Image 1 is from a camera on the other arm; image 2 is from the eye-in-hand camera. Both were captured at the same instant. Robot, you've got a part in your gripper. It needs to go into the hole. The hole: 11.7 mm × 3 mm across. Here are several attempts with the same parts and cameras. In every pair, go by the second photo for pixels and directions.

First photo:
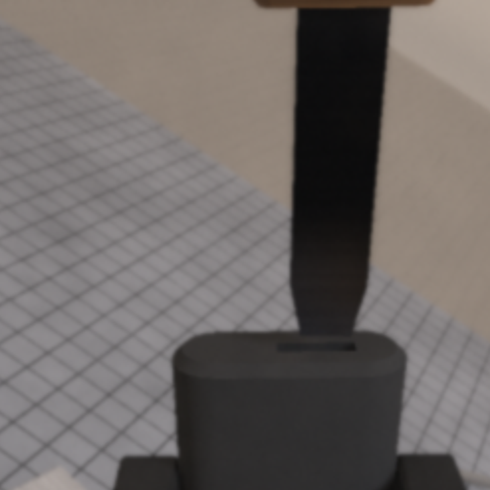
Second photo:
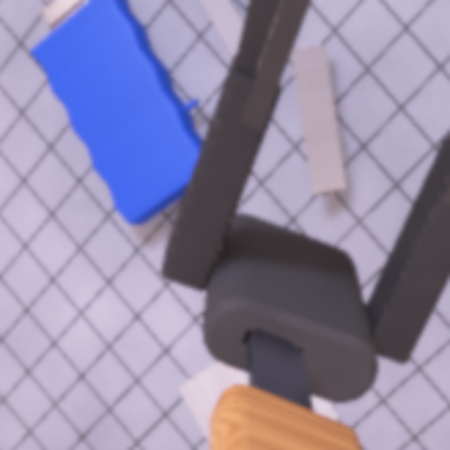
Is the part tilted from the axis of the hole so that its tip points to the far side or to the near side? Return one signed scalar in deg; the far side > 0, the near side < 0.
2.9

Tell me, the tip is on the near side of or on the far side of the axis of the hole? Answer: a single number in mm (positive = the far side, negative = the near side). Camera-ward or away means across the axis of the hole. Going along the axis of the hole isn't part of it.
-3.2

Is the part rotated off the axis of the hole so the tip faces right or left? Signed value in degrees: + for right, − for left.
-1.3
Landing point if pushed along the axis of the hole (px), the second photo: (273, 330)

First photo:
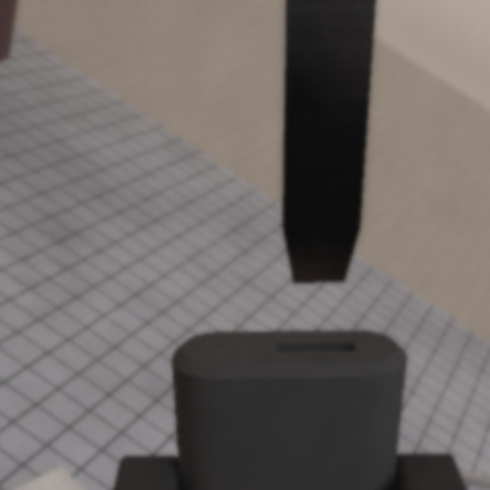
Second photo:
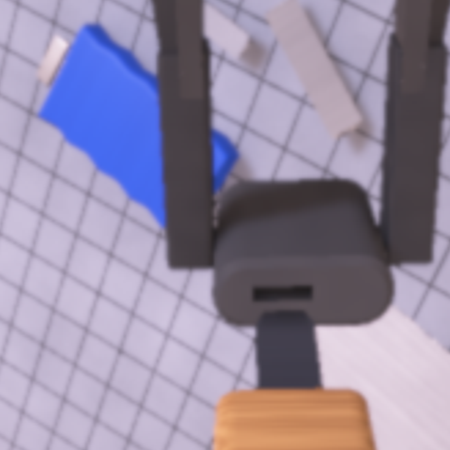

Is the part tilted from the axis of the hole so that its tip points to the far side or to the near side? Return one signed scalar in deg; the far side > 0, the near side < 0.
0.0

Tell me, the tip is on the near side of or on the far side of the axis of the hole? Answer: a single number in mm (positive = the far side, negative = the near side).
0.0

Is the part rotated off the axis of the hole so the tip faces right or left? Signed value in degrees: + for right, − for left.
0.0
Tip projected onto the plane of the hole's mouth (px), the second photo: (282, 293)

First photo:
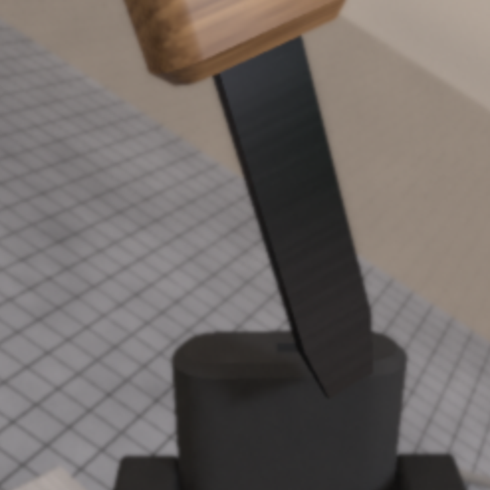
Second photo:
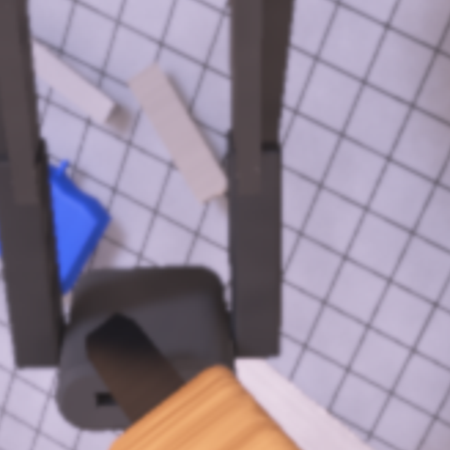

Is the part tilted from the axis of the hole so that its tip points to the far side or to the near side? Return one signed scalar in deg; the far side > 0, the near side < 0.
2.2

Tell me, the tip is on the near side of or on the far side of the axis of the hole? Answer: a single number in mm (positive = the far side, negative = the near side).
-14.7

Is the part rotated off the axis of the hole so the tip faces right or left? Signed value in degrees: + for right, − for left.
-16.9
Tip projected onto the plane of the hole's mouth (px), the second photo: (102, 322)

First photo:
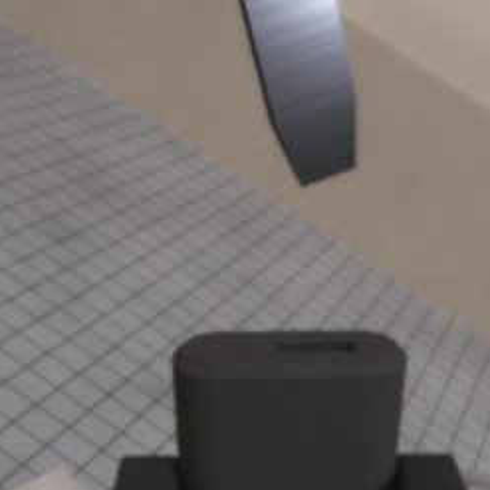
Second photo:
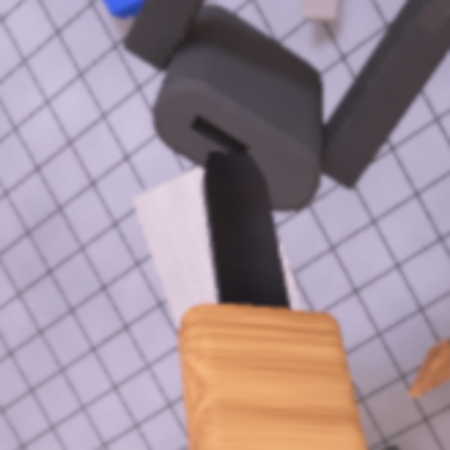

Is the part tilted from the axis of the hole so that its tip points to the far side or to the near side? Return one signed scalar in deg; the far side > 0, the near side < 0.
-12.2

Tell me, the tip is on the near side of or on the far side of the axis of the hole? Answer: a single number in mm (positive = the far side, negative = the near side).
-6.8

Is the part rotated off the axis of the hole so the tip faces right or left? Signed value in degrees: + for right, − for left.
-12.2
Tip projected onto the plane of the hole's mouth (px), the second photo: (239, 104)

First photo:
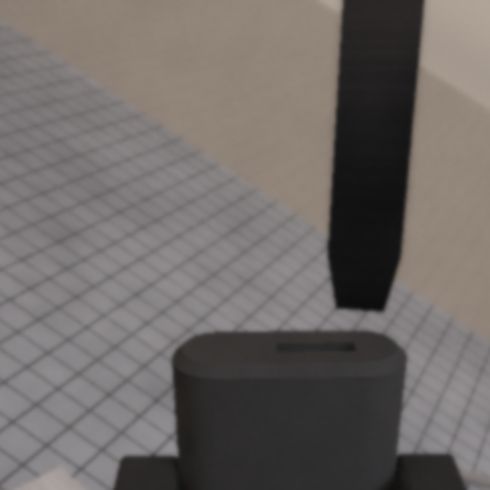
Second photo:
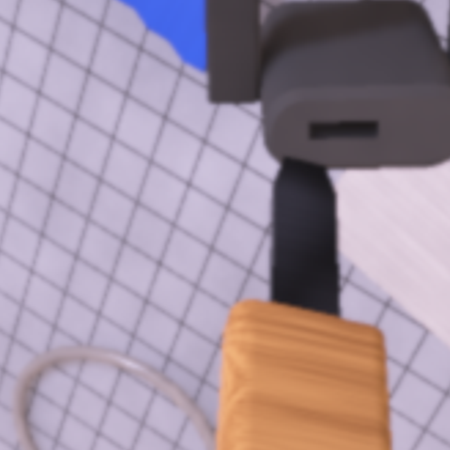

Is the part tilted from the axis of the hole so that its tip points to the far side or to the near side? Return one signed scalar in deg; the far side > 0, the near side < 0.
-11.6

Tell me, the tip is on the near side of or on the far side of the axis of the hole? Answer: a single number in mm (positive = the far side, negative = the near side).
2.7

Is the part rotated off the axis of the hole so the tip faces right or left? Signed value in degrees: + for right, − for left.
3.9
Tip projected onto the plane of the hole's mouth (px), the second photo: (303, 153)

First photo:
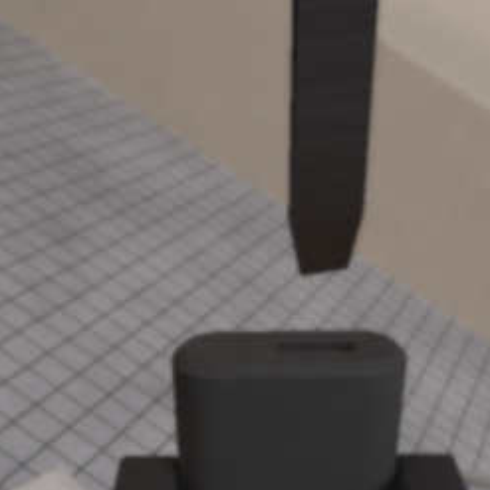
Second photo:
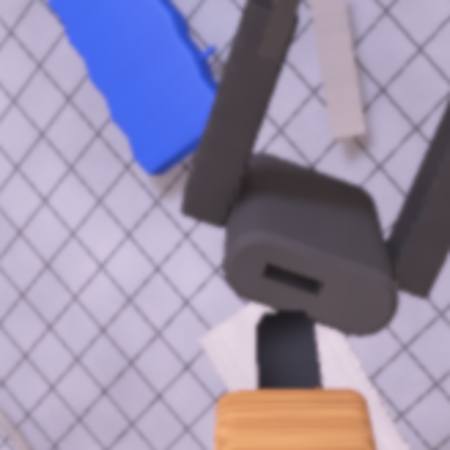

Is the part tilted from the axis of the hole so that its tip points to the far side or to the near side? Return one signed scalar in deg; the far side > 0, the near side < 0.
1.2

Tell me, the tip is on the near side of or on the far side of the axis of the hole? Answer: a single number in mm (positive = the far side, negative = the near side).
2.3

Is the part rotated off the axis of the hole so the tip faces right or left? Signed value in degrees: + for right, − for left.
-0.7
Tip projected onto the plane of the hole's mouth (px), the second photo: (283, 291)
